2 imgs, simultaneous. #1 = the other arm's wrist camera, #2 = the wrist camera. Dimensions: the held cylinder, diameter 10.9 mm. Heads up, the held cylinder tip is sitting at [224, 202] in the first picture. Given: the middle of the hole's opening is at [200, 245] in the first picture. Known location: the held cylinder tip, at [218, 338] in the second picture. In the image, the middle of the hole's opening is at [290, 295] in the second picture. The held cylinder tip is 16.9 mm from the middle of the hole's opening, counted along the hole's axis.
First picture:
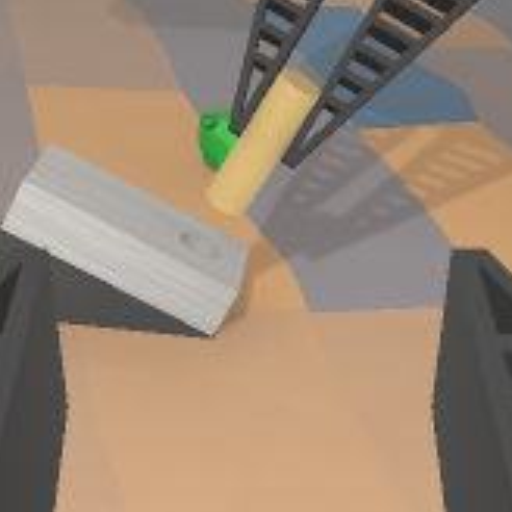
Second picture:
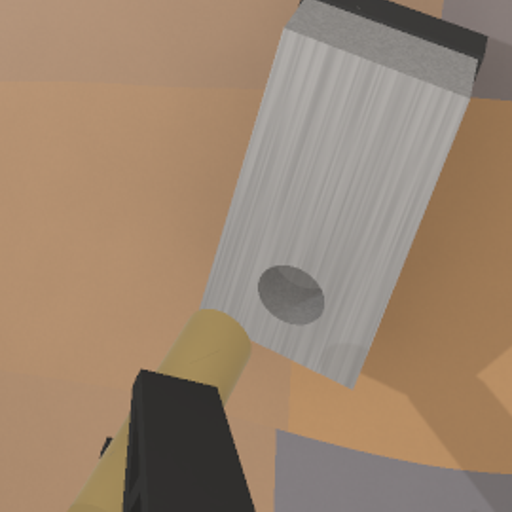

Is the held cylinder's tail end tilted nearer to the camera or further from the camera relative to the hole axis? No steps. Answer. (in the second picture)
further

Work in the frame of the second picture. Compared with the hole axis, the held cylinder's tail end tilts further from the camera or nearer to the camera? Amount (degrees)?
3° further

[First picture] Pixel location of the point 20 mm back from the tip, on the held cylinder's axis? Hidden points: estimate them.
[265, 138]

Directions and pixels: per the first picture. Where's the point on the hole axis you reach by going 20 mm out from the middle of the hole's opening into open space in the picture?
[236, 182]

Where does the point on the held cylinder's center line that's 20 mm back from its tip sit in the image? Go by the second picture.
[162, 437]

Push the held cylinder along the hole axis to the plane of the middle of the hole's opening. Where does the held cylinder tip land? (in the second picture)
[250, 273]

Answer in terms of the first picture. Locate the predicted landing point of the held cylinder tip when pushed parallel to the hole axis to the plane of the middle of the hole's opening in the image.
[194, 256]
